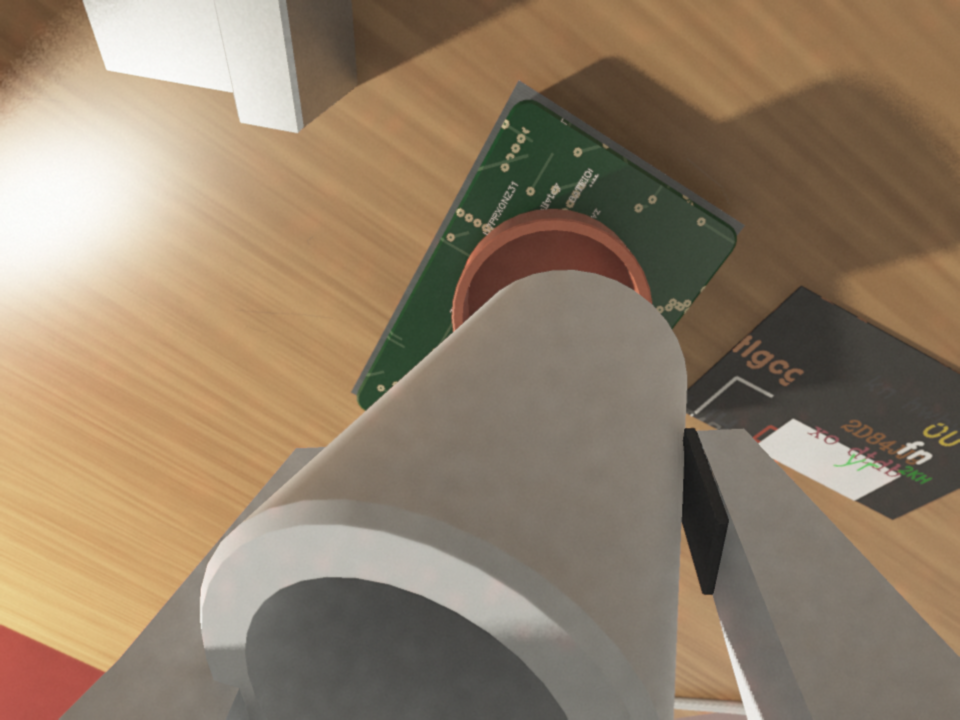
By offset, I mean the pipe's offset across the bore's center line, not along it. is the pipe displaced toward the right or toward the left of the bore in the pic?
toward the right

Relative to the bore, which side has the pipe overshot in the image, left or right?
Right

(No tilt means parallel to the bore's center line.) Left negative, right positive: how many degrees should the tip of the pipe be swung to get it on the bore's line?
-14°
